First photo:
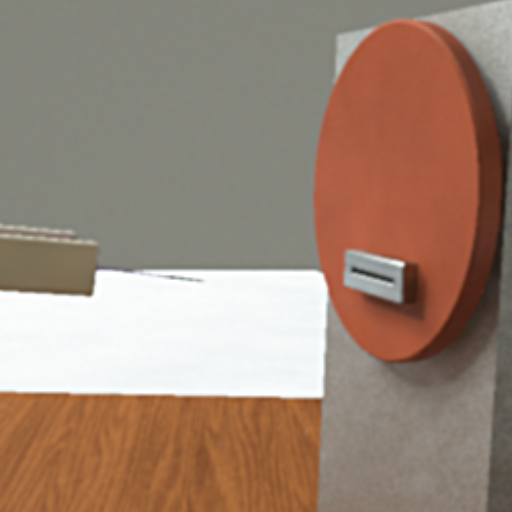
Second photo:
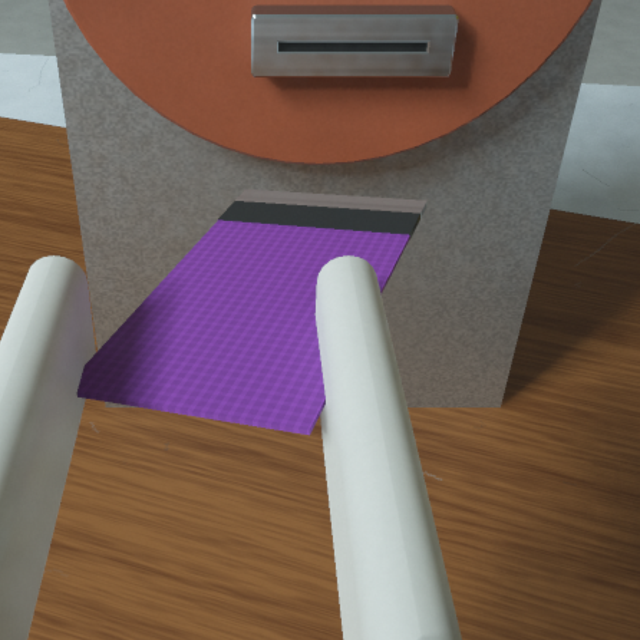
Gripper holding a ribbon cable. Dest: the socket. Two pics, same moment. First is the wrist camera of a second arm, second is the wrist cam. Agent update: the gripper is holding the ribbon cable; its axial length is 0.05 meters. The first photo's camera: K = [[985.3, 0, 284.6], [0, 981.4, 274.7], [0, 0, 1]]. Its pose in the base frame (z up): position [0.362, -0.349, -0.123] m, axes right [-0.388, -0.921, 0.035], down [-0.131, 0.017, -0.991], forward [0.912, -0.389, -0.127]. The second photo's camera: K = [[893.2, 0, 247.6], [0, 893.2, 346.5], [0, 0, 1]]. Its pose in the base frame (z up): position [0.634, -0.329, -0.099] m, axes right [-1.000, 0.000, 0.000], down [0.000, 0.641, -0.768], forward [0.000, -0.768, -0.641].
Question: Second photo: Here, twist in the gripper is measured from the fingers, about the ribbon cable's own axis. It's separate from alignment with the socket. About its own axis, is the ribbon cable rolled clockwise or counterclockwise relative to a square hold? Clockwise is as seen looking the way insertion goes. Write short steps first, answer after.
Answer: Across its tip, its midline runs from (247, 192) to (425, 203)
Square in the fingers, that would run from (246, 183) to (424, 212)
So it's rolled about 6° counterclockwise
Final answer: Counterclockwise
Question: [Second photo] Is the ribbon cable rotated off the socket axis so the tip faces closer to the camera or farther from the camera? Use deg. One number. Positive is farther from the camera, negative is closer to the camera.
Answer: 10
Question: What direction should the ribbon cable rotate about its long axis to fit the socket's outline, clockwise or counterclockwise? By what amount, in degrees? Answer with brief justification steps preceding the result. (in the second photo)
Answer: Across its tip, its midline runs from (247, 192) to (425, 203)
Matched to the socket, that would run from (246, 182) to (424, 214)
So it's rolled about 7° counterclockwise
Final answer: Clockwise, 7°
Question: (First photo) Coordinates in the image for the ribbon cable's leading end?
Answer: (203, 280)
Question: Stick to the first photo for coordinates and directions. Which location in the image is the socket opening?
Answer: (371, 275)
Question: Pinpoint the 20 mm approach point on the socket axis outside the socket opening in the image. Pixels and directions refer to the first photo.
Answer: (309, 276)
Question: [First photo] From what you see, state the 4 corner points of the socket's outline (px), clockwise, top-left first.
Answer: (351, 267), (393, 278), (393, 284), (351, 272)
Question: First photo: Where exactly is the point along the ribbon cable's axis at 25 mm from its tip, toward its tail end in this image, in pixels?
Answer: (114, 270)
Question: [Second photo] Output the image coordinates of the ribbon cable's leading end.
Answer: (333, 197)
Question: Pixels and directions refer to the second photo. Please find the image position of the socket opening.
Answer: (353, 47)
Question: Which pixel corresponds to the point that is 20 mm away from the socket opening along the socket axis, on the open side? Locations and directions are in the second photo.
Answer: (364, 95)
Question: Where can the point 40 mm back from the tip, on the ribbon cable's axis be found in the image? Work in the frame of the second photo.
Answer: (219, 356)
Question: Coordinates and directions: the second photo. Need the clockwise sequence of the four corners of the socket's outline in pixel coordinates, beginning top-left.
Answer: (278, 42), (428, 42), (427, 52), (278, 52)
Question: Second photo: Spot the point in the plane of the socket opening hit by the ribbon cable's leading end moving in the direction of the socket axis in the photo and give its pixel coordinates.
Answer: (312, 56)
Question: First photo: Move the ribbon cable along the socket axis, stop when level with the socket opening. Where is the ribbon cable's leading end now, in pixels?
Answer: (360, 277)
